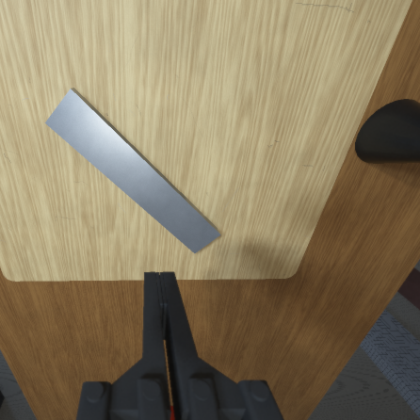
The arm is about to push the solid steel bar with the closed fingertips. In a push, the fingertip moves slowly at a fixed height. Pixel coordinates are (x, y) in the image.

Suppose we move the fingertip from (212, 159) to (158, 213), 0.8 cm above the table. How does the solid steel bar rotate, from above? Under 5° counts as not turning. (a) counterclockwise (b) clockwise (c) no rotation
b
